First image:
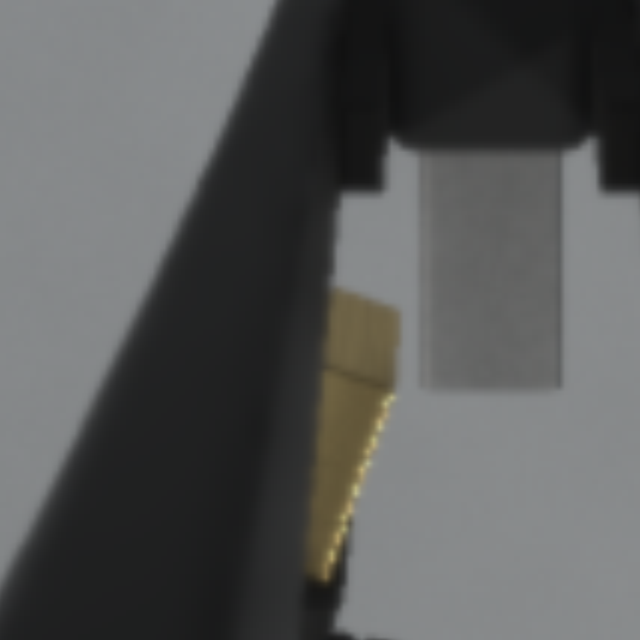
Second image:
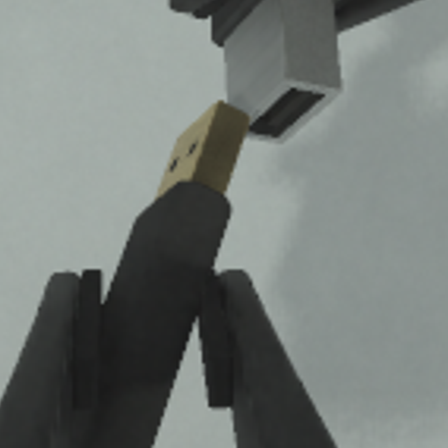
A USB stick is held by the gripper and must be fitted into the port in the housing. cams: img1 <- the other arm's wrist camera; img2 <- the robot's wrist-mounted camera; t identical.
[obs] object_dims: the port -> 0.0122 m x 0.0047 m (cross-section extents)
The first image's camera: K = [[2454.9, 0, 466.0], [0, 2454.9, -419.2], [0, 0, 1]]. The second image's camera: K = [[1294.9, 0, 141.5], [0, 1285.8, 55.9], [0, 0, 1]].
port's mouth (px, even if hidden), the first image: (489, 341)
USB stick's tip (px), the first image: (363, 335)
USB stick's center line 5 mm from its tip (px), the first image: (335, 413)
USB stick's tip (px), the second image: (214, 126)
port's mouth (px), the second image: (283, 113)
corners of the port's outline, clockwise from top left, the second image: (243, 131), (290, 86), (326, 94), (277, 137)
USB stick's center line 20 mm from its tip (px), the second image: (162, 271)
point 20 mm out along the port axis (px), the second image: (296, 272)
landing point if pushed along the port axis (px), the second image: (213, 118)
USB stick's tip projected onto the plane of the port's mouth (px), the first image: (363, 316)
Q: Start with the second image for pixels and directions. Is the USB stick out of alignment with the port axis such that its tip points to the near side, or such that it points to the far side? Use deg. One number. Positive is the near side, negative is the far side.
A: -7
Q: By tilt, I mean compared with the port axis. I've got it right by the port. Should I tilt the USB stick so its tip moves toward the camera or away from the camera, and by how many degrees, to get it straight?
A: Tip toward the camera, 7°
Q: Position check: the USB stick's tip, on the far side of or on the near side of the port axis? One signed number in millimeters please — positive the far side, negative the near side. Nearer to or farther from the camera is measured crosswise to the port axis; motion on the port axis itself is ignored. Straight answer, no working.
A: 0.2
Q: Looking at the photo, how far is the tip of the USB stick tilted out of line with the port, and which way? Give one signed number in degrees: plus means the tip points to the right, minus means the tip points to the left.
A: 19°
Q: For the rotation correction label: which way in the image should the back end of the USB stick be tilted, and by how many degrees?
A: Right, 19°
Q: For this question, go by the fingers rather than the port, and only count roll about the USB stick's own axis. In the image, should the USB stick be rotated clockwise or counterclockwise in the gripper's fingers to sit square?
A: counterclockwise
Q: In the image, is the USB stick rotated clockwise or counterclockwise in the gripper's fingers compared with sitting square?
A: clockwise
